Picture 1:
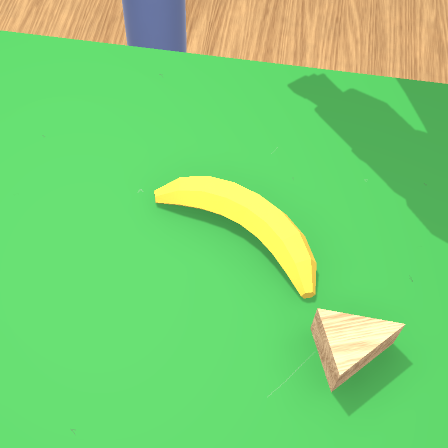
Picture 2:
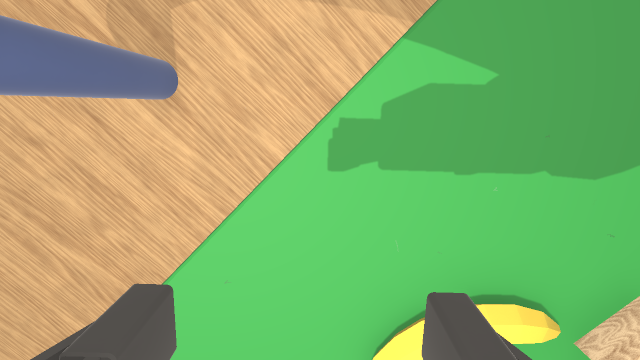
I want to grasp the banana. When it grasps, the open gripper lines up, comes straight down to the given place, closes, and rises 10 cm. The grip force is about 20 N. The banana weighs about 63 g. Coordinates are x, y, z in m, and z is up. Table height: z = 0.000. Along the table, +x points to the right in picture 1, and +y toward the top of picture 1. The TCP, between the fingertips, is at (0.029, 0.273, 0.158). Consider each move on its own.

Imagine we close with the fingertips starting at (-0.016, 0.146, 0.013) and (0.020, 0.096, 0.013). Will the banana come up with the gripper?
No

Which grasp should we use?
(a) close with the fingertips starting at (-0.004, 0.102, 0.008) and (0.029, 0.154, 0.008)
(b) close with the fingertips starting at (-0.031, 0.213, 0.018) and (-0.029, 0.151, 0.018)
(a)

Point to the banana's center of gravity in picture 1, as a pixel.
(246, 217)

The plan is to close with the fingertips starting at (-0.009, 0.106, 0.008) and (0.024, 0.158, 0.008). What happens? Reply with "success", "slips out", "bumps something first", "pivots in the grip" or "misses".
success
